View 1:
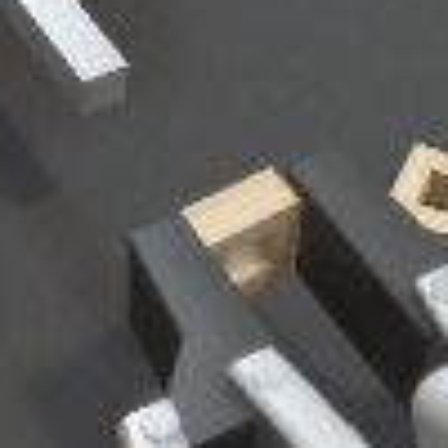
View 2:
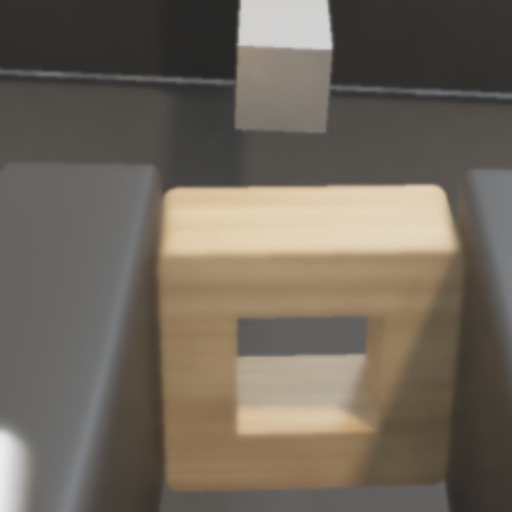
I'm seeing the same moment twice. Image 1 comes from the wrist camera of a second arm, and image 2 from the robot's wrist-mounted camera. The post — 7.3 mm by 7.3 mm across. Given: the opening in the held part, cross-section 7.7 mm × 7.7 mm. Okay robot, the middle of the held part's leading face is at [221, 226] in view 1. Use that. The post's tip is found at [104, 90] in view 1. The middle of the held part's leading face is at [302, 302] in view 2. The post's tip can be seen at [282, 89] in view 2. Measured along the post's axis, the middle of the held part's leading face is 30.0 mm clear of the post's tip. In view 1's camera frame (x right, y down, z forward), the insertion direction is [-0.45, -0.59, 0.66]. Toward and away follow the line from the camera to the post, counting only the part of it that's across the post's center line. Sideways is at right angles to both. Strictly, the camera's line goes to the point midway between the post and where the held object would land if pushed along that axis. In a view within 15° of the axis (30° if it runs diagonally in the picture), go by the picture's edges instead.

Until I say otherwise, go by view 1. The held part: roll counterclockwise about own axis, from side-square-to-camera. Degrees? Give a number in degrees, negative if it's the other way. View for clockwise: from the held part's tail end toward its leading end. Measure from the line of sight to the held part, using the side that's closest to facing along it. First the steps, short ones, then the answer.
Across its leading end, its midline runs from [173, 249] to [268, 202]
Square to the camera, that would run from [177, 263] to [265, 188]
So it's rolled about 26° clockwise
So: -26

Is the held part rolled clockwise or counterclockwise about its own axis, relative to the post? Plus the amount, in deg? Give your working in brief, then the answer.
Across its leading end, its midline runs from [173, 249] to [268, 202]
Matched to the post, that would run from [173, 248] to [268, 204]
So it's rolled about 3° counterclockwise
So: counterclockwise, 3°

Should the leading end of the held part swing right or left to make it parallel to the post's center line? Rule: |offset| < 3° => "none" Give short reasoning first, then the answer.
Leading end at [221, 226]
10 mm back along its center line: [264, 276]
If it were straight, that would be at [262, 277]
The difference has a component of 2.4 px right
At about 7.54 px/mm, that's 2.4 / 7.54 = 0.3 mm
Its tail end leans asin(0.3 / 10) = 2° that way, so its leading end points left
So: none

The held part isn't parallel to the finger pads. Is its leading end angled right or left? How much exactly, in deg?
left, 3°
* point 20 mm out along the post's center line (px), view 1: [176, 181]
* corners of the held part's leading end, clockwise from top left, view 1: [174, 212], [271, 165], [265, 238], [171, 285]
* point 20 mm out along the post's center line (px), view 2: [285, 220]
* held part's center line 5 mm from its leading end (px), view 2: [307, 354]
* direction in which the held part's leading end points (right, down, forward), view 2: [-0.05, -0.46, 0.89]
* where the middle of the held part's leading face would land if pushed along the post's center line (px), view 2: [294, 83]
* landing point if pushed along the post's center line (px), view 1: [109, 85]
